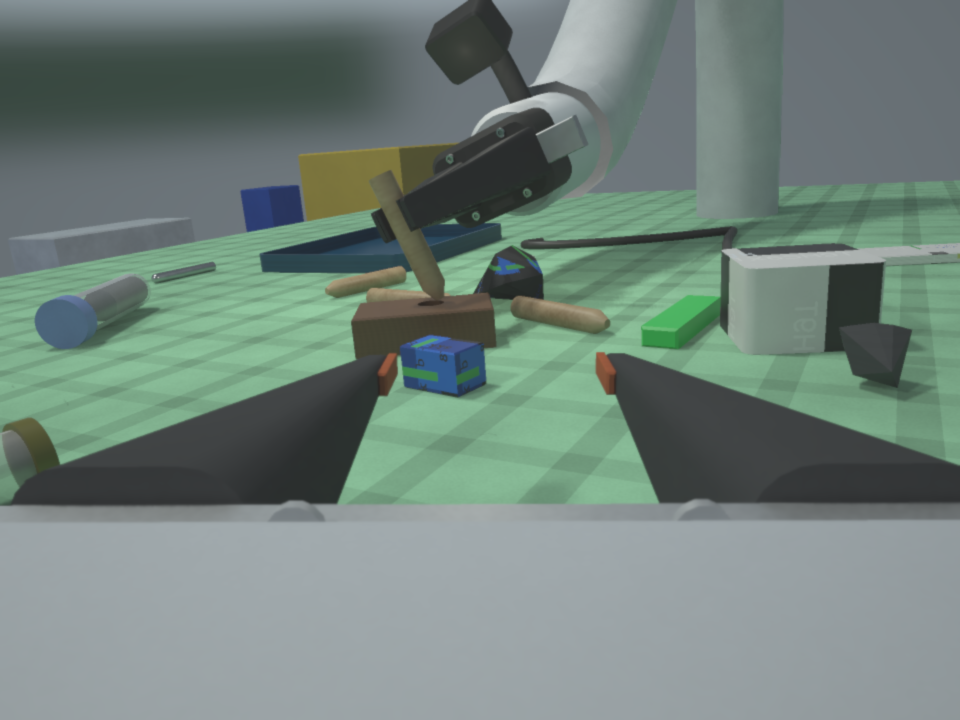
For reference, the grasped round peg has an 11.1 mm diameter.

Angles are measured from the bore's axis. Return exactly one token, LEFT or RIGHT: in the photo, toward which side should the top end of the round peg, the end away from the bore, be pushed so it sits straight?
RIGHT

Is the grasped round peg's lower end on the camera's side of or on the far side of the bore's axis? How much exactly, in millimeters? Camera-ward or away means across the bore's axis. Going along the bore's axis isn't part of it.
Can't tell exactly from this view: somewhere between 11.0 mm to the camera's side and 1.0 mm to the camera's side. A closer look or another angle would help.

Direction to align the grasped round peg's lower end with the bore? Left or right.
left

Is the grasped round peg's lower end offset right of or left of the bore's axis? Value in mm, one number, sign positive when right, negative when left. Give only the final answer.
4.4

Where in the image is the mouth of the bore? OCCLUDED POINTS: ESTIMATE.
(430, 303)

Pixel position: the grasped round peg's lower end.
(440, 298)

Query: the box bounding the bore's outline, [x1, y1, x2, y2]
[417, 300, 444, 306]

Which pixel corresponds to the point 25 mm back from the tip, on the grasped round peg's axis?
(415, 247)

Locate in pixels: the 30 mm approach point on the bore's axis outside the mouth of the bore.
(424, 236)

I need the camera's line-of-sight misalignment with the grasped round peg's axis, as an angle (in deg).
83.3

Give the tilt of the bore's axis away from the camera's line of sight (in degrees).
78.4

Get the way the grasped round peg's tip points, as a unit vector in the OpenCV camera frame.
[0.43, 0.88, 0.21]

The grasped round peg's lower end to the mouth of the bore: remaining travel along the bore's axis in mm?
2.4 mm

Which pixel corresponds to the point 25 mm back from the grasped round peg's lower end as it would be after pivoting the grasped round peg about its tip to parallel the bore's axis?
(435, 242)

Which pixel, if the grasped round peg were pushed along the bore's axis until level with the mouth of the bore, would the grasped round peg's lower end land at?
(440, 303)
